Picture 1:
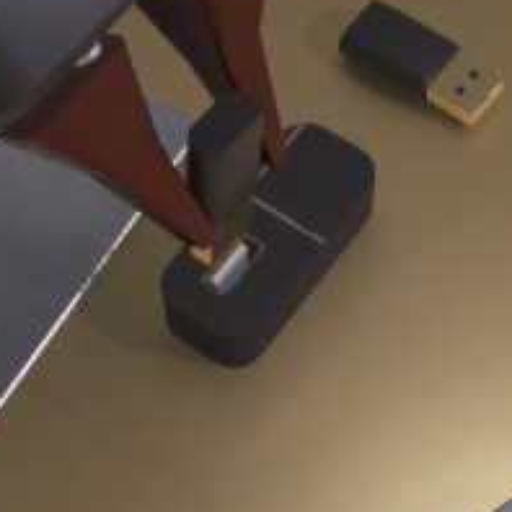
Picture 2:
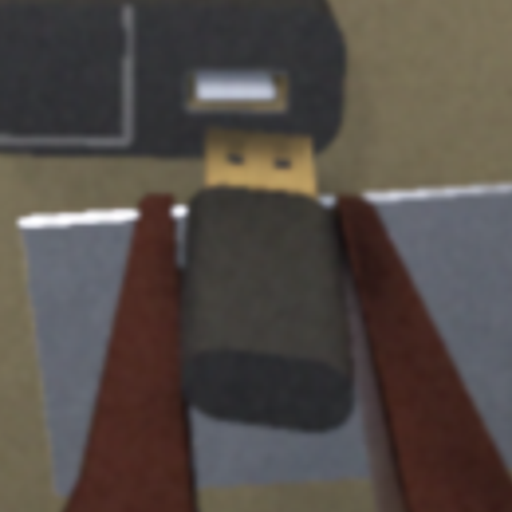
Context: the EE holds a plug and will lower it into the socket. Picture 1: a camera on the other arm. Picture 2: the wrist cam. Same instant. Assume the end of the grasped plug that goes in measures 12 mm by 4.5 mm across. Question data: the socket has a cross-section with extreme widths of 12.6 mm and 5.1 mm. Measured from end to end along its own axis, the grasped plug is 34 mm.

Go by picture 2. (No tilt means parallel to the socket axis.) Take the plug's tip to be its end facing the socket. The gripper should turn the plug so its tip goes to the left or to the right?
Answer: So the tip goes to the left.
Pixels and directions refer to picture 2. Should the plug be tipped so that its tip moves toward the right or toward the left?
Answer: Its tip should move toward the left.
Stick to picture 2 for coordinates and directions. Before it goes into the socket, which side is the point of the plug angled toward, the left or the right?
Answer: It's angled toward the right.
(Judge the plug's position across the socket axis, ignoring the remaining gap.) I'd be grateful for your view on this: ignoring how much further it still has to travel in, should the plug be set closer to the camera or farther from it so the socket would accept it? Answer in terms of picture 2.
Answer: closer
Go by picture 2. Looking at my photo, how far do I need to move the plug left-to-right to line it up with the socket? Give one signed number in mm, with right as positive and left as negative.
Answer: -0.8 mm
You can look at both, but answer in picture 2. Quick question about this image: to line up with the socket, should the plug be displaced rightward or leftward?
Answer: It should be displaced leftward.
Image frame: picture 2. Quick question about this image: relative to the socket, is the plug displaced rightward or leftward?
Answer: It's displaced rightward.
